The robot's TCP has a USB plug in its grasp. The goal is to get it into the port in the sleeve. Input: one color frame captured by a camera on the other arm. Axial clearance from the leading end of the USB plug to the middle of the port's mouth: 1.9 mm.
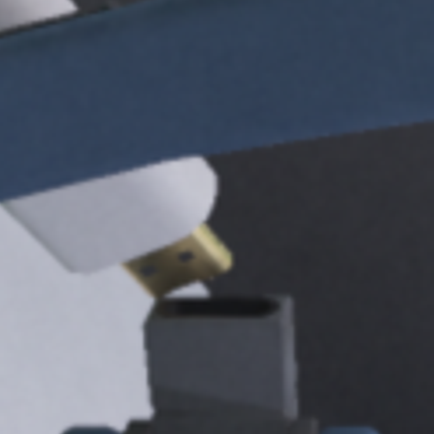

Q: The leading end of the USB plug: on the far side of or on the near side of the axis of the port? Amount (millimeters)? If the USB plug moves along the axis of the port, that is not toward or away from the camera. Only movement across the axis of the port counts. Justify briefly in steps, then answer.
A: Tip at [191, 277], port at [218, 307]
Gap along the axis ≈ 1.9 mm
Pushed straight in, it lands at [192, 298]
Its miss has a component of 11.4 px to the far side
Scale that way ≈ 4.89 px/mm
Offset = 11.4 / 4.89 = 2.3 mm
=> Far side, 2.3 mm
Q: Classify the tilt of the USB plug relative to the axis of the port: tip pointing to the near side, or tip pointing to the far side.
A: Far side
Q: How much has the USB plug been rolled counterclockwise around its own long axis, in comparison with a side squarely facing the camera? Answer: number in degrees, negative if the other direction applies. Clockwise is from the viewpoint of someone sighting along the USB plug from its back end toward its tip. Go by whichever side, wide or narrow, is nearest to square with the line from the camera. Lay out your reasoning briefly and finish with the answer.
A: Across its tip, its midline runs from [150, 292] to [232, 261]
Square to the camera, that would run from [154, 310] to [227, 244]
So it's rolled about 34° clockwise
=> -34
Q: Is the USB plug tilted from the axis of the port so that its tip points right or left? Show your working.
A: Tip at [191, 277]
10 mm back along its center line: [120, 200]
If it were straight, that would be at [182, 164]
The difference has a component of 63.8 px left
At about 12.75 px/mm, that's 63.8 / 12.75 = 5.0 mm
Its back end leans asin(5.0 / 10) = 30° that way, so its tip points right
=> Right
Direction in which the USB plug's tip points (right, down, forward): [0.44, 0.61, 0.66]
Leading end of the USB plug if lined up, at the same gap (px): [216, 286]
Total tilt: 35 deg
